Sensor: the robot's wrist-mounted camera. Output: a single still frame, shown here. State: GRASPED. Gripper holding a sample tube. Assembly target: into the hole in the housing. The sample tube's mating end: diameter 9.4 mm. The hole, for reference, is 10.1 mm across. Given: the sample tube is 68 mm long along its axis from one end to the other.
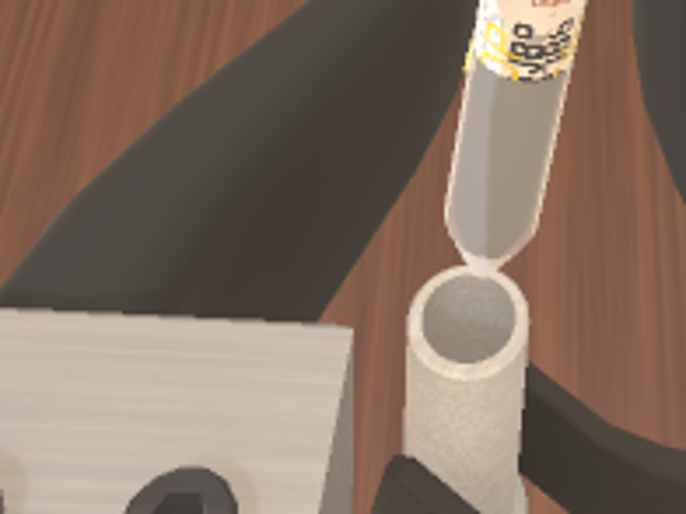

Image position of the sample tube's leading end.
(481,266)
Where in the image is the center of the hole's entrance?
(468,317)
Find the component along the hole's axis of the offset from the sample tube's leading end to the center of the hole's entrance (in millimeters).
9
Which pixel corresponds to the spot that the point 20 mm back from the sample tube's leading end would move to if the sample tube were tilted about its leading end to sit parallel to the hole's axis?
(490,122)
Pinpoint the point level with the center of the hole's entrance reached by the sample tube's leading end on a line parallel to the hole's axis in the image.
(477,329)
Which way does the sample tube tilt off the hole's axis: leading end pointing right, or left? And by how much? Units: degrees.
5° left
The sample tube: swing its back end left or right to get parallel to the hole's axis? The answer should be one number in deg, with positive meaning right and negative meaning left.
-5
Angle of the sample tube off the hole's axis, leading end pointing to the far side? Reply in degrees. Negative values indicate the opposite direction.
4
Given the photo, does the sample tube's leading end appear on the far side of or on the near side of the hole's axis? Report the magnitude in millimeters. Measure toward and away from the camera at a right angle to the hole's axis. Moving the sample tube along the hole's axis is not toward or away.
1 mm to the near side
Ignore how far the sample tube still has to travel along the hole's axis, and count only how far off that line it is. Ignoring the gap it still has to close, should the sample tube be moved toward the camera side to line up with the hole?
No
